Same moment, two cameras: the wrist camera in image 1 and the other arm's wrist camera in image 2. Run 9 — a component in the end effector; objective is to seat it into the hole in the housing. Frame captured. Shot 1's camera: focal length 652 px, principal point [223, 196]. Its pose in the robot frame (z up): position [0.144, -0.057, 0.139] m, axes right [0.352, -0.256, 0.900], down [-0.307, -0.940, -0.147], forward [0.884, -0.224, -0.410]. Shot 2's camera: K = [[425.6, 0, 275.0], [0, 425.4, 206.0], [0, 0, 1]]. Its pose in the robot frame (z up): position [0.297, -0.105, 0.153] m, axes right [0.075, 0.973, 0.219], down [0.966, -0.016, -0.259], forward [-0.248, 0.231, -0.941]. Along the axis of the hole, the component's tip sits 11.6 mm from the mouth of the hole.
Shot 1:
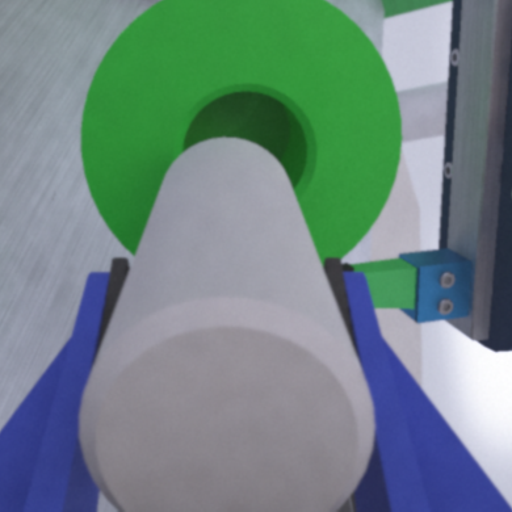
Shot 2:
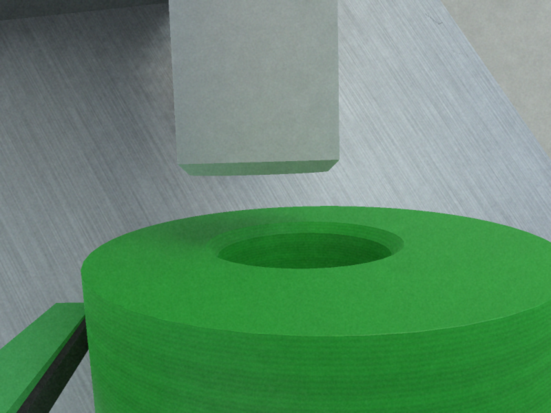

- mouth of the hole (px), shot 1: [245, 155]
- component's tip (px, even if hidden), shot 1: [226, 200]
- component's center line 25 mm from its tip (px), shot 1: [226, 237]
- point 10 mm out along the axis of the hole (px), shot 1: [249, 165]
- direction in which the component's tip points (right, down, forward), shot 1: [0.00, -0.27, 0.96]
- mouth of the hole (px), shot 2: [303, 239]
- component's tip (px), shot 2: [259, 172]
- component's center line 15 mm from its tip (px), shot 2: [256, 89]
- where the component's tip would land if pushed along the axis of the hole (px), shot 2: [261, 234]
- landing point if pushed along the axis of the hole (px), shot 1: [224, 187]
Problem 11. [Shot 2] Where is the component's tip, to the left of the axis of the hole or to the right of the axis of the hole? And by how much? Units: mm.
7.5 mm left
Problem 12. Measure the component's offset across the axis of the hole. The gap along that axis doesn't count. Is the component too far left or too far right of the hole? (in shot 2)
left
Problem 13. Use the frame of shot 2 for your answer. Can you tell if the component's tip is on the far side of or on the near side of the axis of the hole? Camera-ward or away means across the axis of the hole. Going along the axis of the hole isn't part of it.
far side
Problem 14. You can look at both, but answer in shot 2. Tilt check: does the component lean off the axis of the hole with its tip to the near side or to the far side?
near side
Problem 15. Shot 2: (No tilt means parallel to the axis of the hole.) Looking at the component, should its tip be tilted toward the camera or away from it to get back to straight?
away
